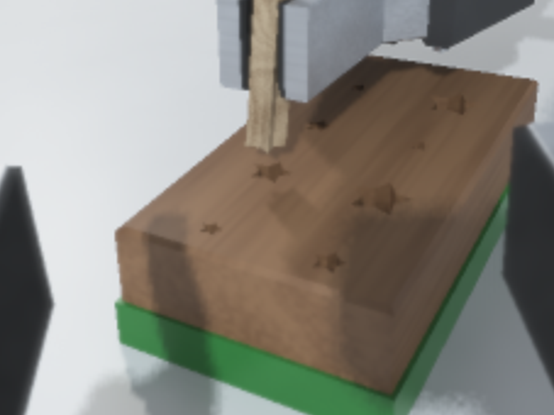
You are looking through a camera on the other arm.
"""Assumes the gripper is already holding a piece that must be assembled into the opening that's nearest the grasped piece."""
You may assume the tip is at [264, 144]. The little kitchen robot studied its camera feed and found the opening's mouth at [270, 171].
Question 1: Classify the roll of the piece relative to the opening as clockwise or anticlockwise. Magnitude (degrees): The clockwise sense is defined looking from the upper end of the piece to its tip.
Hard to tell from this view: probably between 4 degrees clockwise and 25 degrees anticlockwise. I'd look again from closer, or from another side.
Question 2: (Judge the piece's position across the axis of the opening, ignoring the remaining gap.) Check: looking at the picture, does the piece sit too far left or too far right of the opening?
Too far left
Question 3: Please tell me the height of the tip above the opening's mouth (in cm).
0.82 cm
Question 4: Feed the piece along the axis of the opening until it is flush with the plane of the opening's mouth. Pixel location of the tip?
[265, 173]
